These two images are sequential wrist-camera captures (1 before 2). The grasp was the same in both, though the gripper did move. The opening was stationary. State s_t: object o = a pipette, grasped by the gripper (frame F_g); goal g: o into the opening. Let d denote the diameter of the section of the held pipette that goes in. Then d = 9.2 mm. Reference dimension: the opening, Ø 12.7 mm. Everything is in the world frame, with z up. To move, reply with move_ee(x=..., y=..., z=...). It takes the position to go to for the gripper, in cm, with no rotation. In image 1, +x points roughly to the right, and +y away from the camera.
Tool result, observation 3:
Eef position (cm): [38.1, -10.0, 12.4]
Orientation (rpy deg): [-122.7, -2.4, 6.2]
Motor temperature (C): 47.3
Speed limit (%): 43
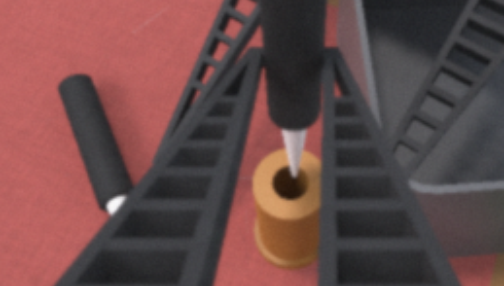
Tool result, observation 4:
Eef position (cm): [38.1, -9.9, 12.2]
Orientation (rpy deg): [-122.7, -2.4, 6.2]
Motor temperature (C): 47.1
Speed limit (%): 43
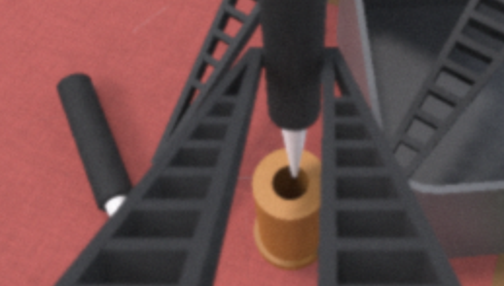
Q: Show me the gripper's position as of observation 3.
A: [38.1, -10.0, 12.4]
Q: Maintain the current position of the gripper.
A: move_ee(x=38.1, y=-9.9, z=12.2)
